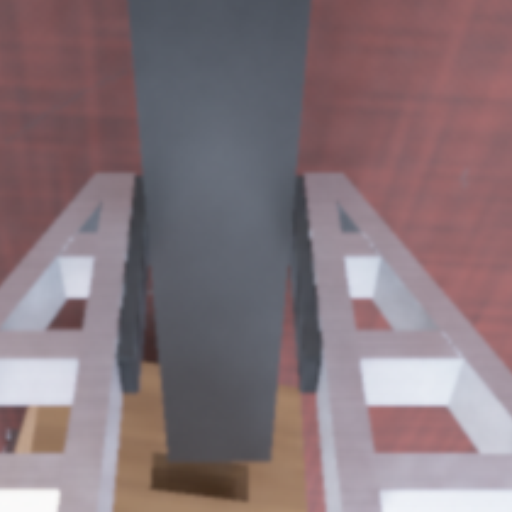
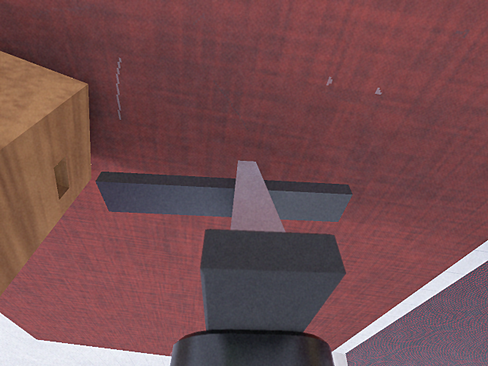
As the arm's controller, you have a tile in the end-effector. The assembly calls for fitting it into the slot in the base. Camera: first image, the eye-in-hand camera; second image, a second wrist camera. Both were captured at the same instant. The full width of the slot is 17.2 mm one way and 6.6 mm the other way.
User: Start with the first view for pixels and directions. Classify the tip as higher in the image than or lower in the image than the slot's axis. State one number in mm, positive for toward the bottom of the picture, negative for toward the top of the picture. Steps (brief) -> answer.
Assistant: Tip at [219, 447], slot at [200, 477]
Gap along the axis ≈ 15.7 mm
Pushed straight in, it lands at [191, 484]
Its miss has a component of 8.4 px toward the bottom of the picture
Scale that way ≈ 5.81 px/mm
Offset = 8.4 / 5.81 = 1.4 mm
So: 1.4
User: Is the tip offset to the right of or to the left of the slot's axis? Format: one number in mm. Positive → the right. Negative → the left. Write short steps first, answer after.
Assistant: Tip at [219, 447], slot at [200, 477]
Gap along the axis ≈ 15.7 mm
Pushed straight in, it lands at [191, 484]
Its miss has a component of 8.8 px to the left
Scale that way ≈ 5.68 px/mm
Offset = 8.8 / 5.68 = 1.5 mm
So: -1.5
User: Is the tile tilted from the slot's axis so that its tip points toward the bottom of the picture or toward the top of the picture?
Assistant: down
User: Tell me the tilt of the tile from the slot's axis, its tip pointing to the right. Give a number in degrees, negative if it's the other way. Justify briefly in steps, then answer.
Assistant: Tip at [219, 447]
50 mm back along its center line: [219, 231]
If it were straight, that would be at [350, 270]
The difference has a component of 123.7 px to the left
At about 8.31 px/mm, that's 123.7 / 8.31 = 14.9 mm
Its tail end leans asin(14.9 / 50) = 17° that way, so its tip points to the right
So: 17
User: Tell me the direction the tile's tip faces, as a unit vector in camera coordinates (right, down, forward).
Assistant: [0.00, 0.72, 0.69]
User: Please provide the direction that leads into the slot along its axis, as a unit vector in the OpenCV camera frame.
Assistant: [-0.30, 0.64, 0.71]
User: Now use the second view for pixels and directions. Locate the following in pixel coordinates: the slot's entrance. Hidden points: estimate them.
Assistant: [62, 178]
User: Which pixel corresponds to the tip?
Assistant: [104, 192]
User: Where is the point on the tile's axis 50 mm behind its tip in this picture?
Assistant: [240, 198]
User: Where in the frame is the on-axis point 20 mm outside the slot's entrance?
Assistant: [118, 195]
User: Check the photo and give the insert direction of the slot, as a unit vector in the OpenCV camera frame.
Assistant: [-0.93, -0.32, -0.20]
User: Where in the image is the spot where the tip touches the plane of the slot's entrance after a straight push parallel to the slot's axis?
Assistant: [59, 178]
